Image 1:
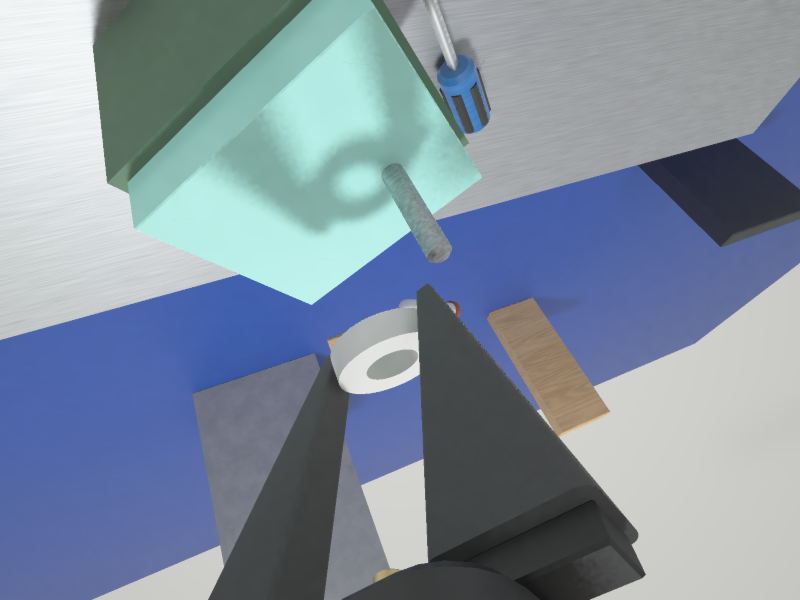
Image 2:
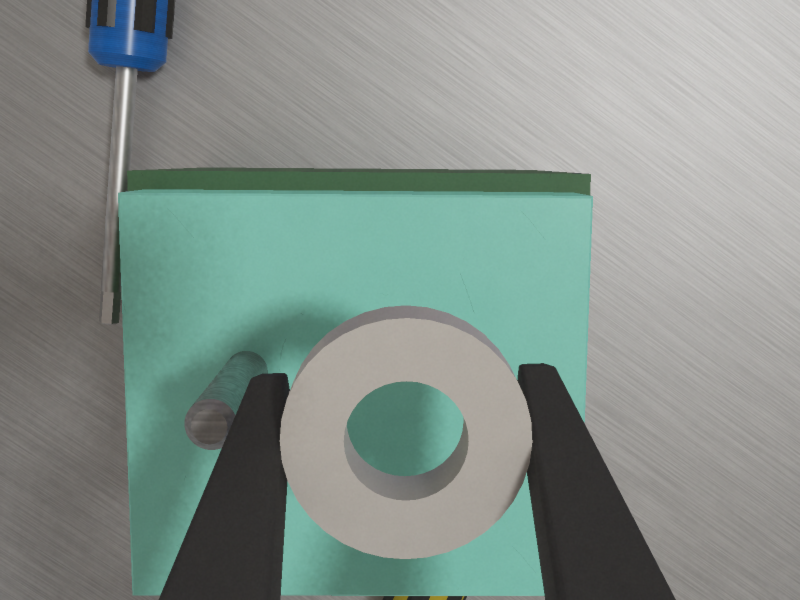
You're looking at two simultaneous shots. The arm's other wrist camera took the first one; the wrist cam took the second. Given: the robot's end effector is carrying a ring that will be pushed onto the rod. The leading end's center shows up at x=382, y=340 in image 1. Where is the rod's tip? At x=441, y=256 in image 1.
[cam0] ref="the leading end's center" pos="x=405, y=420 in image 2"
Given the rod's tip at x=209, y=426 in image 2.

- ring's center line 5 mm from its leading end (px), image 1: x=388, y=353
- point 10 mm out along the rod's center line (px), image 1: x=456, y=281
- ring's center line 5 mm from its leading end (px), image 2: x=405, y=431
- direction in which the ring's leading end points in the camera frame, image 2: [-0.01, -0.19, 0.98]
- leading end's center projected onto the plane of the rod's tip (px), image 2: x=404, y=402
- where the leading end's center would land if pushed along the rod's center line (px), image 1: x=371, y=314
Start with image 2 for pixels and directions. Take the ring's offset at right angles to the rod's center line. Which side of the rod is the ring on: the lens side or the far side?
the lens side
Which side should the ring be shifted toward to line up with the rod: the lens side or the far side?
the far side
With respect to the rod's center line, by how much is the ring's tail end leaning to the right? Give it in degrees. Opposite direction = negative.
1
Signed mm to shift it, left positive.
28.2 mm
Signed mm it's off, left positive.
-28.2 mm
